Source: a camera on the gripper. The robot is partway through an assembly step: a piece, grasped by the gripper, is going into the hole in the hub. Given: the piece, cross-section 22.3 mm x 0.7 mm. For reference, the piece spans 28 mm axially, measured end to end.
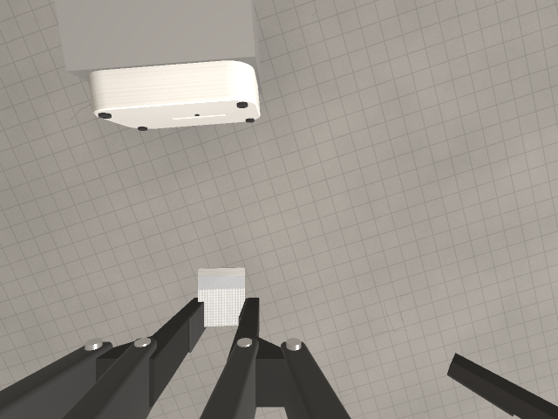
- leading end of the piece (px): (221, 267)
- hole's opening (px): (199, 116)
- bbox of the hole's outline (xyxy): [172, 114, 226, 119]
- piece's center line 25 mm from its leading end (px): (221, 319)
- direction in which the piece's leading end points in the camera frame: [0.00, -1.00, 0.00]
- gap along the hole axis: 70.4 mm
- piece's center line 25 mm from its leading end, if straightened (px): (226, 316)
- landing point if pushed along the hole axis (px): (205, 116)
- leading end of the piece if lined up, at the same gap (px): (216, 268)
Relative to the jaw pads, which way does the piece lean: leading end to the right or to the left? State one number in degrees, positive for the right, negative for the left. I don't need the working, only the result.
0
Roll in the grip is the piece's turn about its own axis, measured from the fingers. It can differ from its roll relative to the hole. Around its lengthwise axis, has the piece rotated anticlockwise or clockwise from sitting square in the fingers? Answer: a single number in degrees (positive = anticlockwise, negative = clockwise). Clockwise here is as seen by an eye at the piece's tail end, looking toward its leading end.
-6
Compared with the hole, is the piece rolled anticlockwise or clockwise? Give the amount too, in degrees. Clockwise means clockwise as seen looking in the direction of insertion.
clockwise, 6 degrees
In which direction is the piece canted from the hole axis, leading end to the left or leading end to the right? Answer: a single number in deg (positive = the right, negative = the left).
6
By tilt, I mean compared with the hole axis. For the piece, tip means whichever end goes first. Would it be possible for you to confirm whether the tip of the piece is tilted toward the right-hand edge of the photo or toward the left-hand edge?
It is tilted toward the right-hand edge.
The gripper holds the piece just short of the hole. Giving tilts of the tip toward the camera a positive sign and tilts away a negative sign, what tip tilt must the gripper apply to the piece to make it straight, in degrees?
+6°
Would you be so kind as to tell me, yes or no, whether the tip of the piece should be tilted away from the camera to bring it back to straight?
No
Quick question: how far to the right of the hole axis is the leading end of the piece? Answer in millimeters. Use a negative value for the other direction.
2.4
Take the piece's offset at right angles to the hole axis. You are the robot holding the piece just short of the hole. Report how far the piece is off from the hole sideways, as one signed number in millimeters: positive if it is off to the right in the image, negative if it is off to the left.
+2.4 mm
